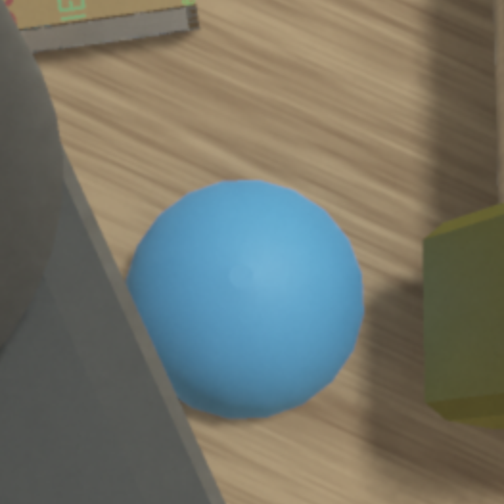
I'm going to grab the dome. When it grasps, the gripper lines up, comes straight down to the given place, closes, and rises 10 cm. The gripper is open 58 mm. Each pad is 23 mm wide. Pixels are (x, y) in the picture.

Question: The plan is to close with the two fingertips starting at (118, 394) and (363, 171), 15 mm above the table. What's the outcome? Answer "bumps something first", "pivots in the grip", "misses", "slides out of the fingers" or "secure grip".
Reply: slides out of the fingers
